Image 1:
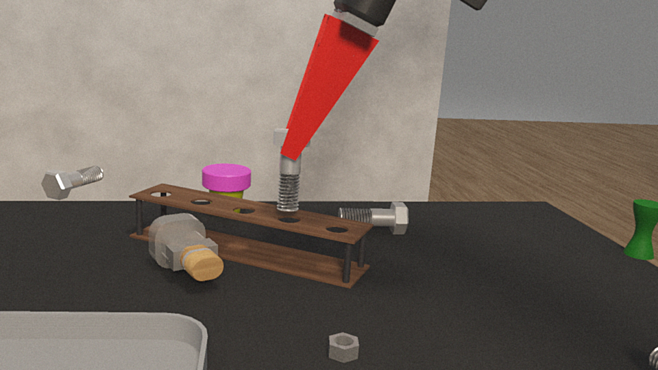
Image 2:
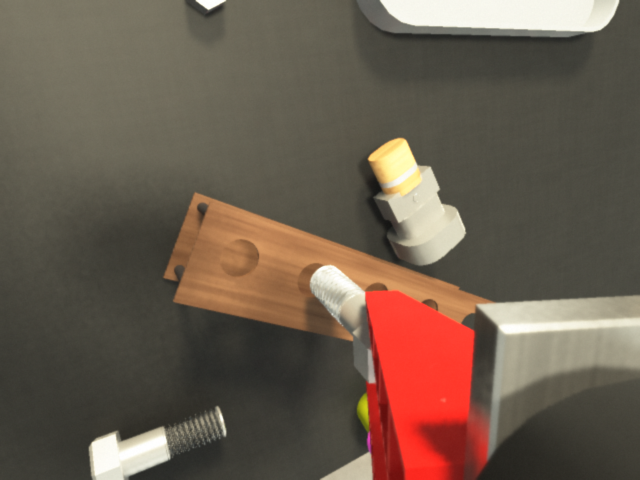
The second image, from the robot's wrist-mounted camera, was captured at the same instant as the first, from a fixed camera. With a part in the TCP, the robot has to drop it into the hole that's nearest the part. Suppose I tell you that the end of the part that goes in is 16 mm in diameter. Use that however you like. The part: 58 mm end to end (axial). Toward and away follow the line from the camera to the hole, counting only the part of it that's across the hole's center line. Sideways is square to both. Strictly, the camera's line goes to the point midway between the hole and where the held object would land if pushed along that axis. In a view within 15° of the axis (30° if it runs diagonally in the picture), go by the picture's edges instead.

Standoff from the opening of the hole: 7.8 mm
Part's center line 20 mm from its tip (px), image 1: (289, 182)
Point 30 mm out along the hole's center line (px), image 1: (291, 179)
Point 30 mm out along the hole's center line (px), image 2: (346, 302)
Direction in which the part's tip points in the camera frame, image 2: [-0.44, -0.35, 0.83]
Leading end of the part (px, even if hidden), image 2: (324, 281)
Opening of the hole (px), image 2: (314, 280)
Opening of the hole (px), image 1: (289, 219)
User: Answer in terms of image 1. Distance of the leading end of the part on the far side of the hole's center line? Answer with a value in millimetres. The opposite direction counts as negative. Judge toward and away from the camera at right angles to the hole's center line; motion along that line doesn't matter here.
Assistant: -1.9
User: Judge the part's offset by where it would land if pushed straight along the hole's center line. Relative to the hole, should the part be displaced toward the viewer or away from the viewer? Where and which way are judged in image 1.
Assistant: Away from the viewer
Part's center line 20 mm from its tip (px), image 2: (346, 302)
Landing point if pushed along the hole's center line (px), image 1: (287, 219)
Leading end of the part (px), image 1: (287, 209)
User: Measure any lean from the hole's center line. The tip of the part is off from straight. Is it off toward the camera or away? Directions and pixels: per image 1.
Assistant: toward
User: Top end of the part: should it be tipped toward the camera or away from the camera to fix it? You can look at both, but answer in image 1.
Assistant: toward
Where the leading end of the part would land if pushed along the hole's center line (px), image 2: (317, 275)
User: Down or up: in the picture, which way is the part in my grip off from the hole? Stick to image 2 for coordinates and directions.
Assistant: up
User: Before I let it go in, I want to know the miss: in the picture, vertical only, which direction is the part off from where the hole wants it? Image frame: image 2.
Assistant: Up
